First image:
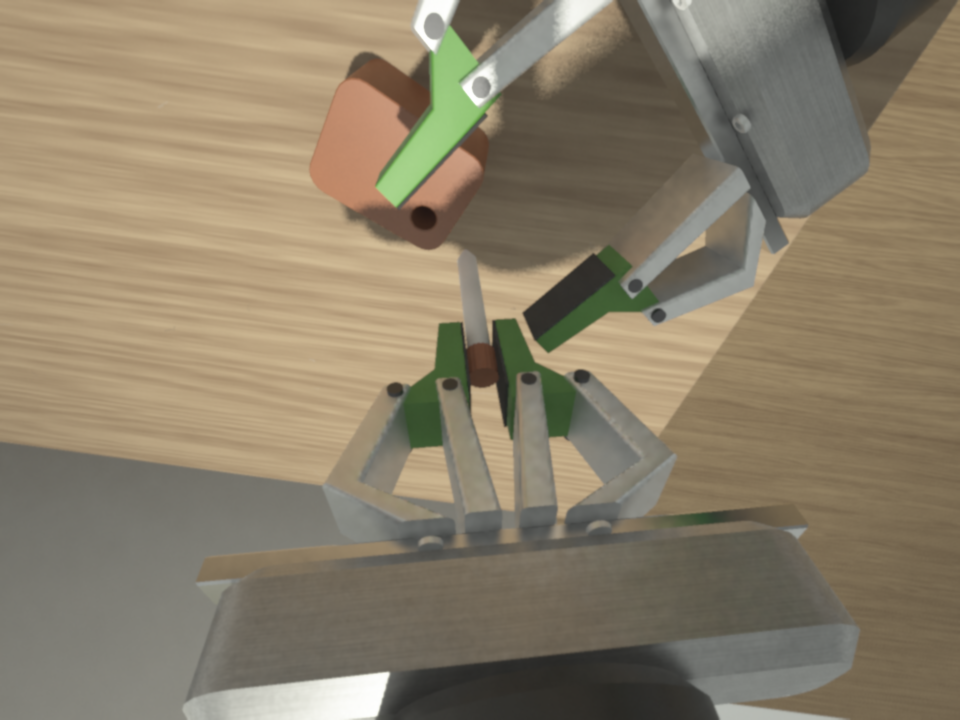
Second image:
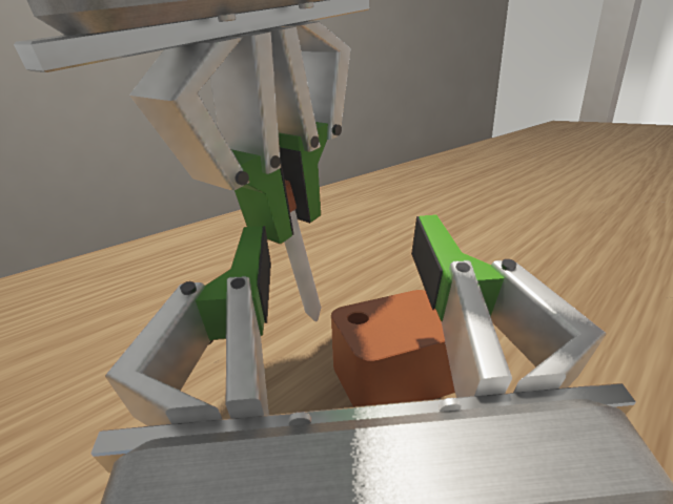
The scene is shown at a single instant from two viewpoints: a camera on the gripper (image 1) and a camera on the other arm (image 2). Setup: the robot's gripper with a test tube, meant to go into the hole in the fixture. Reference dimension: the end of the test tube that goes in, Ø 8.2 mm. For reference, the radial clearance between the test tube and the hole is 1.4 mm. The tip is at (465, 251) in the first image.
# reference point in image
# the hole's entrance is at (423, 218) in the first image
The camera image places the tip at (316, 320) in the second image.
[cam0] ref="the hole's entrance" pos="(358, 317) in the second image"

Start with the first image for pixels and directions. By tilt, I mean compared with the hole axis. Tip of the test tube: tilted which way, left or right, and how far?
11° to the left
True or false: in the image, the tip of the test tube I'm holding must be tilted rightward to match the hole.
True
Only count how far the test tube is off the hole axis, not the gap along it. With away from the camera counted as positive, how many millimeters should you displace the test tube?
-7.1 mm
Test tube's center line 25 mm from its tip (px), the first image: (470, 286)
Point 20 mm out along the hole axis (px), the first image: (414, 242)
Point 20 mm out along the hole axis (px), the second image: (357, 283)
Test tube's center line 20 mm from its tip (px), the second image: (307, 288)
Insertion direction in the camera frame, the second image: [0.04, 0.91, 0.41]
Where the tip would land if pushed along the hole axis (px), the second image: (316, 326)
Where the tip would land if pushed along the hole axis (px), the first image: (466, 247)
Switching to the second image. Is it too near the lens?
Yes
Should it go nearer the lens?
No
